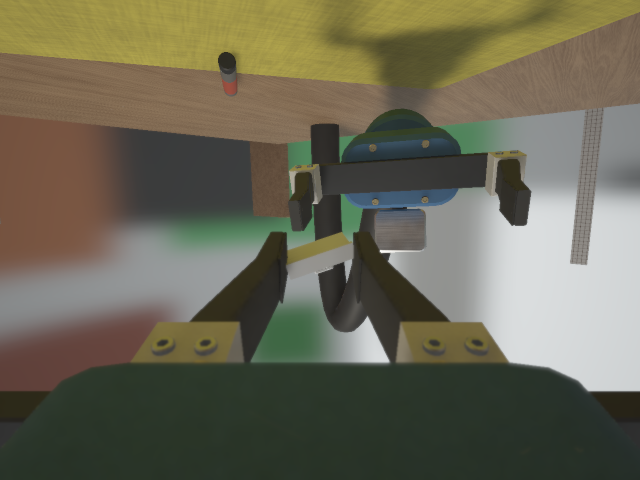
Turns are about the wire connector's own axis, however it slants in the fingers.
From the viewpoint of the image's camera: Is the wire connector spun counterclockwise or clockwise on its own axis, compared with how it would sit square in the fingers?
counterclockwise
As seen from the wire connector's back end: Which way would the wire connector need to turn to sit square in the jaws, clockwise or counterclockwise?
clockwise
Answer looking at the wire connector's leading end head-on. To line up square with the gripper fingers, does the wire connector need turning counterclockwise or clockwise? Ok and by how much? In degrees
17.0° counterclockwise
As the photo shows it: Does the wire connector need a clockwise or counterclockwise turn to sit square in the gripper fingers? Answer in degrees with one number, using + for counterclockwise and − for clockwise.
-17.0
